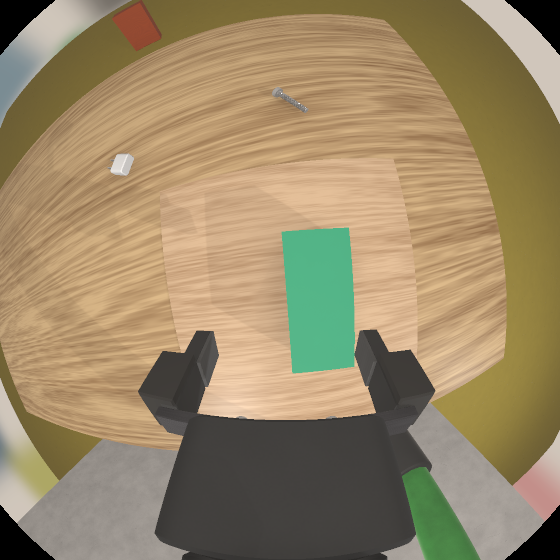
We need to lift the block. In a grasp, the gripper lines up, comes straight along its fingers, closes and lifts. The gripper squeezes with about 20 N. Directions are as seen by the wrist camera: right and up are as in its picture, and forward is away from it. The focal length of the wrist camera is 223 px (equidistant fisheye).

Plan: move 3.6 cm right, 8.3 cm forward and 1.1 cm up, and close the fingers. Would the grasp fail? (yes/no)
no

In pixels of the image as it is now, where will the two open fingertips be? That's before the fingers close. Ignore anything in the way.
(274, 310) and (362, 308)

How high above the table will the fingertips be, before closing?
2.6 cm

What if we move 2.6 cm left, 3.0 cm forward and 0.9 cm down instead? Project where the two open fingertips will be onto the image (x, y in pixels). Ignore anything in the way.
(197, 342) and (312, 345)

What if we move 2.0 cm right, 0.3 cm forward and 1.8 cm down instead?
(248, 368) and (380, 363)
